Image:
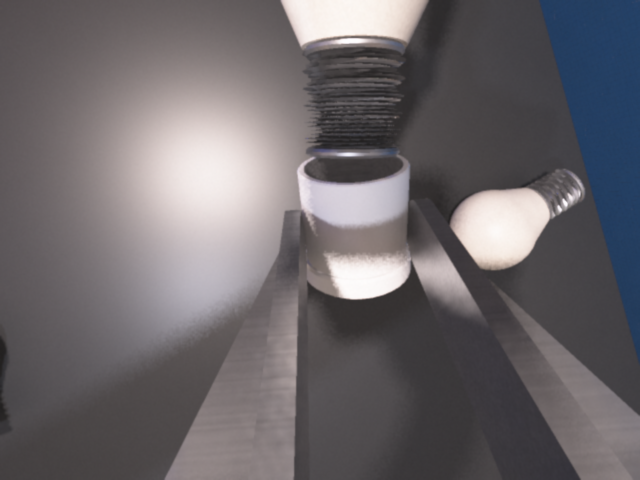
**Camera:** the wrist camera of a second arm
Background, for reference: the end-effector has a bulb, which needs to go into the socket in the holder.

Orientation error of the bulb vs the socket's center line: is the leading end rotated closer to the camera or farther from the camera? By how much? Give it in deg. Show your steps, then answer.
If it were straight, the bulb would be seen about 73° from end-on
It's seen about 86° from end-on
Its rear end leans 86 - 73 = 13° farther from the camera, so its leading end points closer to the camera
=> Closer, 13°

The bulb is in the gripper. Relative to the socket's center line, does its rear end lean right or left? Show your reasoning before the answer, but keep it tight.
Leading end at (352, 155)
30 mm back along its center line: (354, 29)
If it were straight, that would be at (347, 25)
The difference has a component of 6.9 px right
At about 4.27 px/mm, that's 6.9 / 4.27 = 1.6 mm
Its rear end leans asin(1.6 / 30) = 3° that way, so its leading end points left
=> Right
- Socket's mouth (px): (352, 164)
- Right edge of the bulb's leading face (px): (396, 154)
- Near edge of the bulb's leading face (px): (352, 158)
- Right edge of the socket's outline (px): (403, 162)
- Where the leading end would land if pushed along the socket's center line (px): (352, 165)
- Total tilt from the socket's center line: 13°
